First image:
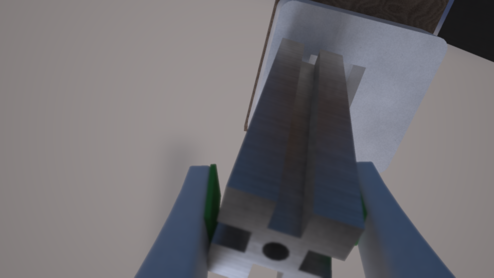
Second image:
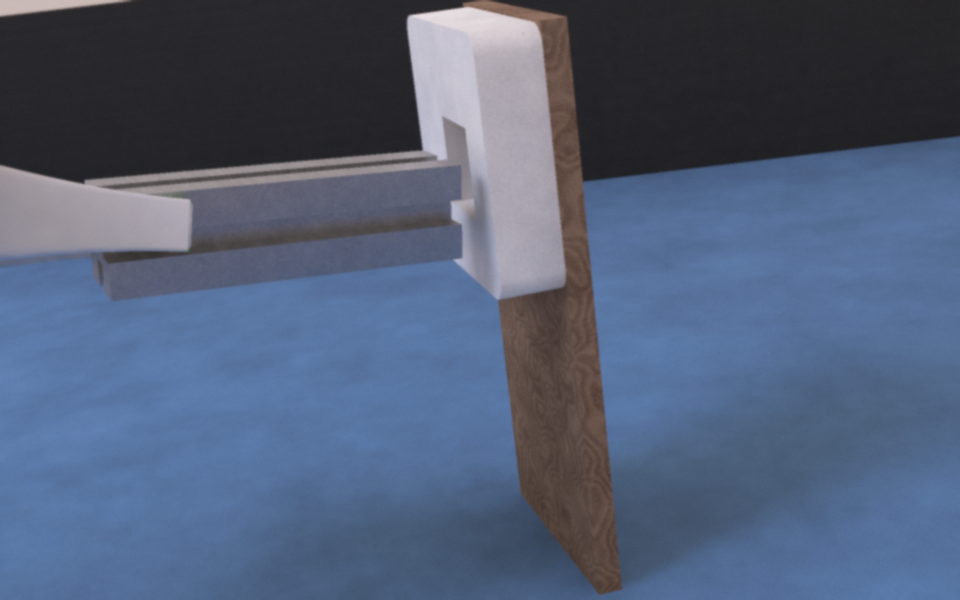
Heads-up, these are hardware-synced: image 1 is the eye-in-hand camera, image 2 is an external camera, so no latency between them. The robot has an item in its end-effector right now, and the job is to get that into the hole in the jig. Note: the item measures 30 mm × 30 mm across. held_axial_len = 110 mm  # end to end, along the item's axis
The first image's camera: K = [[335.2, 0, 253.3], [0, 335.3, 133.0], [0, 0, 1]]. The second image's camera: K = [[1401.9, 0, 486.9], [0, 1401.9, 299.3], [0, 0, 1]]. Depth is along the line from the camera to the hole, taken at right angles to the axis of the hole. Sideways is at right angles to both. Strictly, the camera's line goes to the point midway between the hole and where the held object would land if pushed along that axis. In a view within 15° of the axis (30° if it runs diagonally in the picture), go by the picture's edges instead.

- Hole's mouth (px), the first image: (329, 87)
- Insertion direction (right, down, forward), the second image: [0.95, -0.19, 0.23]
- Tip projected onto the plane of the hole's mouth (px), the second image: (476, 197)
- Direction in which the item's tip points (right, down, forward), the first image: [0.18, -0.52, 0.84]
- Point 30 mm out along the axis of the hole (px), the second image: (371, 181)
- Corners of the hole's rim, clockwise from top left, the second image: (441, 115), (465, 128), (476, 220), (452, 202)
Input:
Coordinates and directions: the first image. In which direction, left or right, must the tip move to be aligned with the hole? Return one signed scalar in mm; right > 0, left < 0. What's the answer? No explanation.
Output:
9
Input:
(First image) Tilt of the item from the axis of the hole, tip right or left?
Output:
Right
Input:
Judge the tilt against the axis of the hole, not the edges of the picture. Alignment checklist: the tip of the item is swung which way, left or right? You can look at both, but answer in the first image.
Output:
right
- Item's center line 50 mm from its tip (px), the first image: (295, 123)
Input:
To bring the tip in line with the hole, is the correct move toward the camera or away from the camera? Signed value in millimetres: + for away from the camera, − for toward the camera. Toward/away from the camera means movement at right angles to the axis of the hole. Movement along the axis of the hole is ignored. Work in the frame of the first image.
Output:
18
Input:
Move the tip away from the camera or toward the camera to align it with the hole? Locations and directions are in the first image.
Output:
Away
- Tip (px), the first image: (302, 74)
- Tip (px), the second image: (443, 203)
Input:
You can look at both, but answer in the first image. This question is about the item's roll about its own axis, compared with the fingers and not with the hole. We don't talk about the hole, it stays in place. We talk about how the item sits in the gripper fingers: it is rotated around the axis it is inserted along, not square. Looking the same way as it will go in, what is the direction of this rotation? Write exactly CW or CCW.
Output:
CW
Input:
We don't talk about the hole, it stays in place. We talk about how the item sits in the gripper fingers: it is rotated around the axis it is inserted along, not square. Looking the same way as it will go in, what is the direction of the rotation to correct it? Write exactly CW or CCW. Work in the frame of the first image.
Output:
CCW
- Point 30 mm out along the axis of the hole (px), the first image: (341, 110)
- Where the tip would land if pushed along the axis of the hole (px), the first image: (300, 68)
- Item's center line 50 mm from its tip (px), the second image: (294, 218)
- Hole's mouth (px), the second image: (458, 166)
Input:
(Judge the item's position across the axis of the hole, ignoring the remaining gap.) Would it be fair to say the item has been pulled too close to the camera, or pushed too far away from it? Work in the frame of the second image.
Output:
pulled
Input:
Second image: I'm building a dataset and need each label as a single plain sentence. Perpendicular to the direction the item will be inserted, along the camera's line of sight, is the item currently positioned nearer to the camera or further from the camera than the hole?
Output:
It is positioned nearer to the camera.
